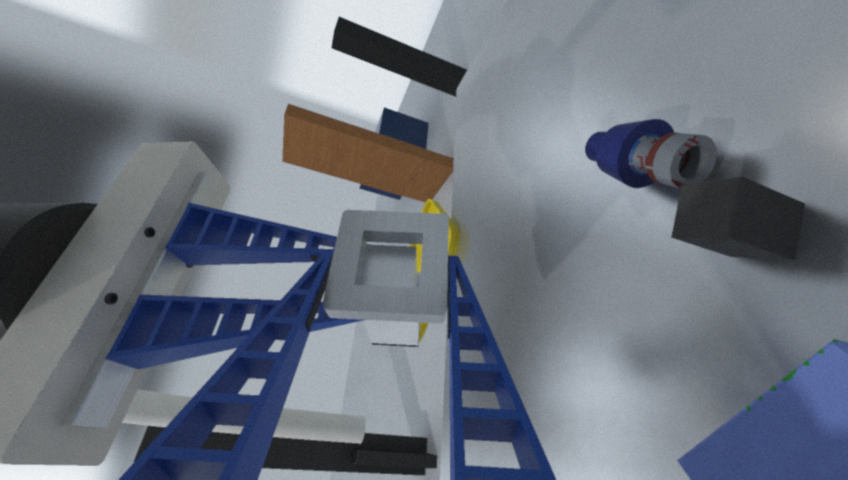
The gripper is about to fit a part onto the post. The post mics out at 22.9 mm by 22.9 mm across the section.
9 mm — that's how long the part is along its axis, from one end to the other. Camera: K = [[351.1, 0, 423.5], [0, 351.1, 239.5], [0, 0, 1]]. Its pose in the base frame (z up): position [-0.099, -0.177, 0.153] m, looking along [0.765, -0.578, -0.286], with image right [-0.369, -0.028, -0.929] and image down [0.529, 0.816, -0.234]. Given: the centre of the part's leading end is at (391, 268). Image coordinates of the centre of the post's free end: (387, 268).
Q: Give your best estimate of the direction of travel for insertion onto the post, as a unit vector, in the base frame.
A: [0.93, -0.04, -0.36]

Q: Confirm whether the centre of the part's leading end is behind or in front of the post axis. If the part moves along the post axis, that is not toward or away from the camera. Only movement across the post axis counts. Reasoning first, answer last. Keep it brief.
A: Leading end at (391, 268), post at (387, 268)
Gap along the axis ≈ 1.6 mm
Pushed straight on, it lands at (392, 270)
Its miss has a component of 2.5 px toward the viewer
Scale that way ≈ 2.07 px/mm
Offset = 2.5 / 2.07 = 1.2 mm
Answer: In front

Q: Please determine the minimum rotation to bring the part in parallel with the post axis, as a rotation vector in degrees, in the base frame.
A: [0, 0, 1]

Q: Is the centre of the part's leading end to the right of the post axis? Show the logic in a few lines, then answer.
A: Leading end at (391, 268), post at (387, 268)
Gap along the axis ≈ 1.6 mm
Pushed straight on, it lands at (392, 270)
Its miss has a component of 3.9 px to the right
Scale that way ≈ 2.38 px/mm
Offset = 3.9 / 2.38 = 1.6 mm
Answer: Yes

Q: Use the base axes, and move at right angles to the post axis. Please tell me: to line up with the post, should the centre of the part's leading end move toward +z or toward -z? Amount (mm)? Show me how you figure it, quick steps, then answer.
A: Move to the right ≈ -1.6 mm, along [-0.36, -0.22, -0.90]
Move away from the viewer ≈ 1.2 mm, along [0.05, -0.97, 0.22]
z: -1.6 × -0.9 + 1.2 × 0.22 = 1.7 mm
Answer: 1.7 mm +z

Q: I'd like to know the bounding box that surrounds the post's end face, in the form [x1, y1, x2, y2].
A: [356, 244, 416, 294]

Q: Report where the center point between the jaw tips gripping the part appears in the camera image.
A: (391, 256)

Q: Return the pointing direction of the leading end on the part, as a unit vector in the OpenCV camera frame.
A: [0.00, 0.54, 0.84]
